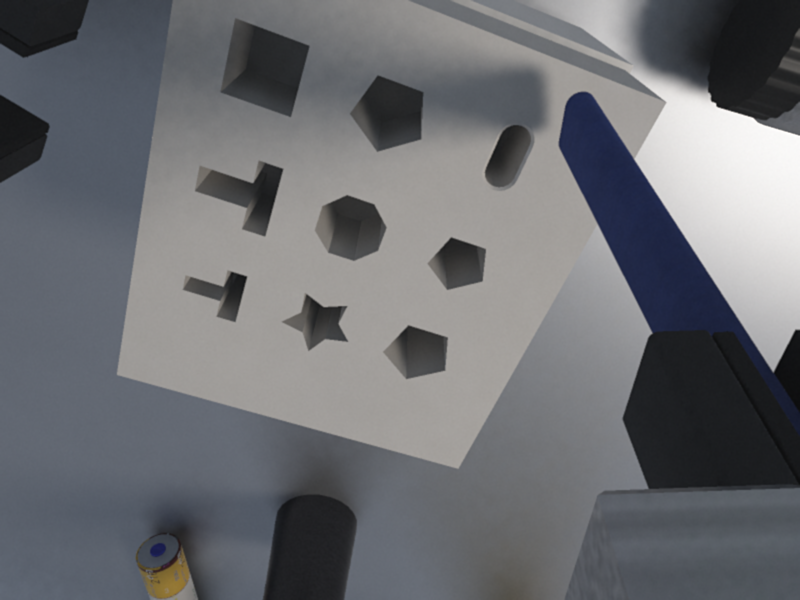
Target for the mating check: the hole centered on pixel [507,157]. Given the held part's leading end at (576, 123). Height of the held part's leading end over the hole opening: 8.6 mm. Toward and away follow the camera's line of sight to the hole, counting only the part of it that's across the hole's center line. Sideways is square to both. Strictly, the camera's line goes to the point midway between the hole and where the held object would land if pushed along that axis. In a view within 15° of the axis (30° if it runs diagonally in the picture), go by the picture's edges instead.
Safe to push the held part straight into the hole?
Not yet. Swing the held part's back end 14° toward the camera, pivoting on its tip. Turn it 20° clockwise, as seen from its back end. Shift the held part 13.8 mm left and 2.4 mm away from the camera. Then push it straight in.
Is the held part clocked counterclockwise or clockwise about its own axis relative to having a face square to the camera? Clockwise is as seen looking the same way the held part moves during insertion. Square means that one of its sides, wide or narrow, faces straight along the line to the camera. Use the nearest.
clockwise
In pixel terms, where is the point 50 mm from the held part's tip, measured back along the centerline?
(689, 322)
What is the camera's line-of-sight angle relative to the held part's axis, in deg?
34°
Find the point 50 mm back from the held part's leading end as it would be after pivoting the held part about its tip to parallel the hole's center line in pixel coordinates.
(670, 250)
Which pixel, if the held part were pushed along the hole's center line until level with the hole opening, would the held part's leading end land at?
(566, 110)
